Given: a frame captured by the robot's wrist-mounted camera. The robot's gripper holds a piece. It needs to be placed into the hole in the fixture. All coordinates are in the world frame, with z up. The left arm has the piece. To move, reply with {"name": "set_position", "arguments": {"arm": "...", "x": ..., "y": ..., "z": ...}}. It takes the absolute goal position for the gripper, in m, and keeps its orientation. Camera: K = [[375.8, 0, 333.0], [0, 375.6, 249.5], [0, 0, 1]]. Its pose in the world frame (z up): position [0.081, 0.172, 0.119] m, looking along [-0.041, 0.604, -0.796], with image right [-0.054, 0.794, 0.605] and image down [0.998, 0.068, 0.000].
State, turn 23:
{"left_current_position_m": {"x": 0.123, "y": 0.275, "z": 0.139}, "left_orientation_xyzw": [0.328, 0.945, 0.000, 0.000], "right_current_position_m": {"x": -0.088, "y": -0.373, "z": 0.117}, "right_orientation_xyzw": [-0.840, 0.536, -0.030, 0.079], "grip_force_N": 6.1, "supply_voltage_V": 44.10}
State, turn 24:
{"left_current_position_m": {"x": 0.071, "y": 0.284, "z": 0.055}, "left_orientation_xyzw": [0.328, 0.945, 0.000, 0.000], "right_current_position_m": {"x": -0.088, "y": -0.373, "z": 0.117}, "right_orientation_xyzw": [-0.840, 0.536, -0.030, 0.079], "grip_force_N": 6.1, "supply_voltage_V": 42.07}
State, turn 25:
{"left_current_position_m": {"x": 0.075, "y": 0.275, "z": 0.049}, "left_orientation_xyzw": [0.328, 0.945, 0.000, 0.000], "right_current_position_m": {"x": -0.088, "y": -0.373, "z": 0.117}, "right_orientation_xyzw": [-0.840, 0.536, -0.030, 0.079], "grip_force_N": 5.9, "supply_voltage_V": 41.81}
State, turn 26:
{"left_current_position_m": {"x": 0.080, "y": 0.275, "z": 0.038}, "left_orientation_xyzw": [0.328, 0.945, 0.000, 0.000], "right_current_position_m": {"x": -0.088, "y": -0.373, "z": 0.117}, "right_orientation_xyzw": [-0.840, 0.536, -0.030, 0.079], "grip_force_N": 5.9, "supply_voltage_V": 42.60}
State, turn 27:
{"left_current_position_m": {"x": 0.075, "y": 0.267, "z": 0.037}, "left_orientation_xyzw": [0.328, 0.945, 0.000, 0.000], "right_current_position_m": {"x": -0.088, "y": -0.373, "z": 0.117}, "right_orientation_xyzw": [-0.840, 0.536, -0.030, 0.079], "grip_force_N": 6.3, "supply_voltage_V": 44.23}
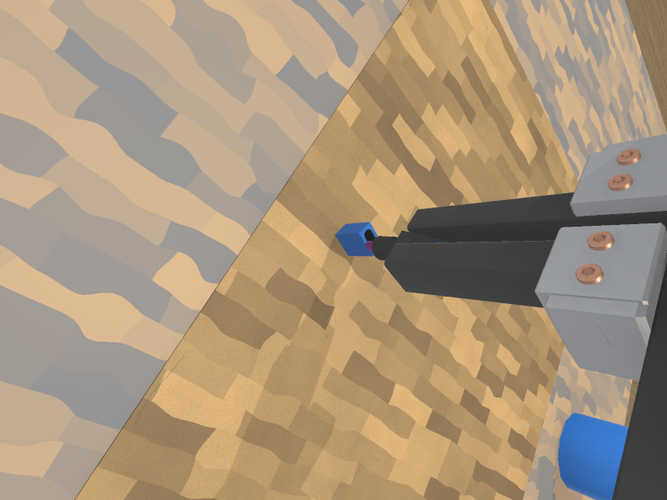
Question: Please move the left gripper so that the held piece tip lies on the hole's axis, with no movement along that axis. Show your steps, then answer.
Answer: Now at {"x": 0.075, "y": 0.267, "z": 0.037}
Move by {"x": -0.003, "y": 0.001, "z": 0.000}
x: 0.075 - 0.003 = 0.072
y: 0.267 + 0.001 = 0.268
z: 0.037 + 0.000 = 0.037
Answer: {"name": "set_position", "arguments": {"arm": "left", "x": 0.072, "y": 0.268, "z": 0.037}}
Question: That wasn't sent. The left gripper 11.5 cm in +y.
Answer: {"name": "set_position", "arguments": {"arm": "left", "x": 0.075, "y": 0.382, "z": 0.037}}
